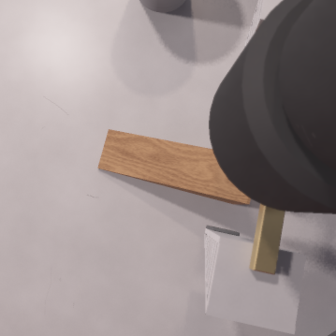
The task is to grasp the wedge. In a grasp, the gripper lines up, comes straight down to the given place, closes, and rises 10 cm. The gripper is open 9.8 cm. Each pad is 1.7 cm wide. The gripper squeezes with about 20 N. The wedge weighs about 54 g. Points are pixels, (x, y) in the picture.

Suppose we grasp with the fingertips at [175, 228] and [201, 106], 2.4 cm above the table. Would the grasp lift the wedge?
Yes
